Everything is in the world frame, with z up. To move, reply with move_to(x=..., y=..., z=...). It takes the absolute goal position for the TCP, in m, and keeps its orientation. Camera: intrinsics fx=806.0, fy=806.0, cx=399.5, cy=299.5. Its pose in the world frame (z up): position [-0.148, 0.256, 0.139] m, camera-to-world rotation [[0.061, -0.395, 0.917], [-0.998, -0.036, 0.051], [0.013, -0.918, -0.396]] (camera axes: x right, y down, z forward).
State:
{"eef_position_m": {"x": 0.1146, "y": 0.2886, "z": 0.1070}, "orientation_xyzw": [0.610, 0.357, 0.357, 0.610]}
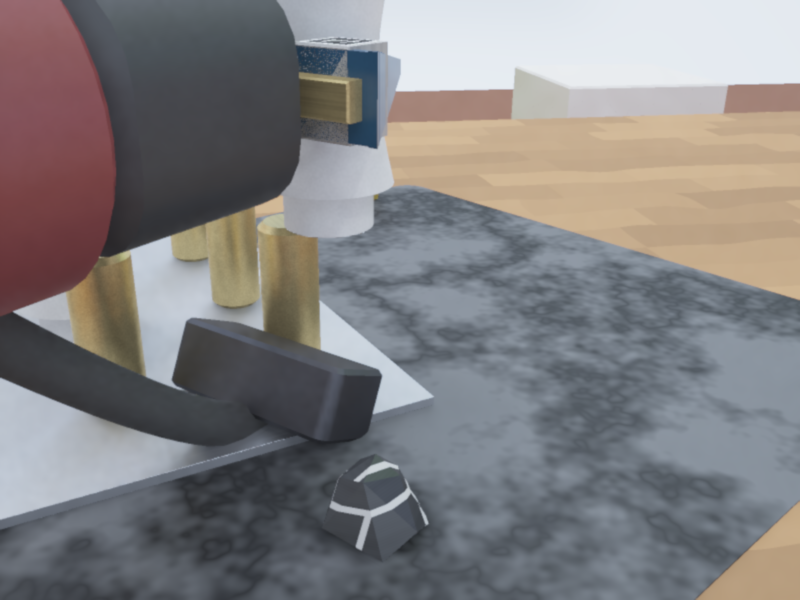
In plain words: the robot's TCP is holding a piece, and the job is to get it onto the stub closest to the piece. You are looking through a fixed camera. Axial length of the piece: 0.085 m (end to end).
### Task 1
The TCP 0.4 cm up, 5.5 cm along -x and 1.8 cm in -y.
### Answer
move_to(x=0.0596, y=0.2706, z=0.1110)
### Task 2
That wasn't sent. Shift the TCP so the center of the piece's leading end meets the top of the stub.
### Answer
move_to(x=0.1172, y=0.3030, z=0.1069)
